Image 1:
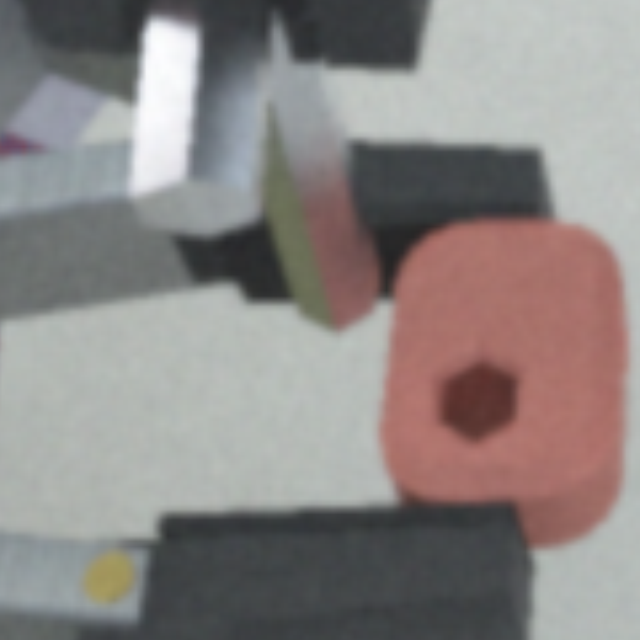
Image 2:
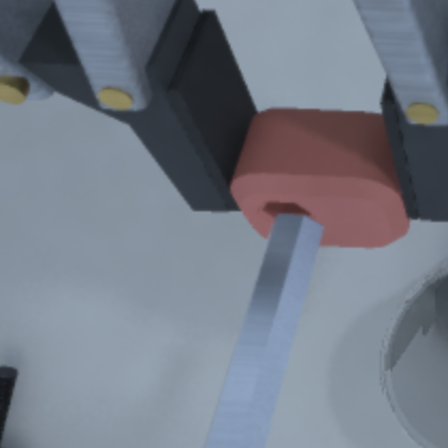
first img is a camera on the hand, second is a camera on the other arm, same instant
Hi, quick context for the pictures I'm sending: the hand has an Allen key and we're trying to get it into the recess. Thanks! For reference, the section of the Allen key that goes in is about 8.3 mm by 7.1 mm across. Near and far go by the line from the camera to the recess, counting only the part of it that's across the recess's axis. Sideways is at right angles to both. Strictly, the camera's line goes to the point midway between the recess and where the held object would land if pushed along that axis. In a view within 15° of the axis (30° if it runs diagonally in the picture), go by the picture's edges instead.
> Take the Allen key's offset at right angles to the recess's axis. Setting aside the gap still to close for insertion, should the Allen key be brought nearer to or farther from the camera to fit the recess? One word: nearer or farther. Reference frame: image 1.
nearer

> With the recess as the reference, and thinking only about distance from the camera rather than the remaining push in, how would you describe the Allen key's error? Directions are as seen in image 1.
Further from the camera than the target

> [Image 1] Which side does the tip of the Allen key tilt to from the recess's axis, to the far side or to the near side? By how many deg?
2.9° to the far side

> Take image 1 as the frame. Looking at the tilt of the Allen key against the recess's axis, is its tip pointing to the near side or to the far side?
far side

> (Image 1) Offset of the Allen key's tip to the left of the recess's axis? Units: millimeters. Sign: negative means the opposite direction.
9.7

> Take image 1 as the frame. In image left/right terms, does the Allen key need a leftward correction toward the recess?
No

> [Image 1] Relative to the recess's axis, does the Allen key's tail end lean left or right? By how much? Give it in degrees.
1.5° right
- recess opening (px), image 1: [478, 397]
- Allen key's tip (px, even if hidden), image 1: [339, 295]
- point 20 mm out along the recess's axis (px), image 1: [456, 306]
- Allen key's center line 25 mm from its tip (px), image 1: [308, 177]
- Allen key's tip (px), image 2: [298, 222]
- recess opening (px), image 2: [285, 215]
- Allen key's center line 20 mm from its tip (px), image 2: [262, 348]
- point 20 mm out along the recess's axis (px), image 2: [255, 325]
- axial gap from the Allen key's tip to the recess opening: 8.2 mm
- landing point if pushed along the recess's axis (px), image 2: [310, 177]
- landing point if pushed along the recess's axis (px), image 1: [351, 331]
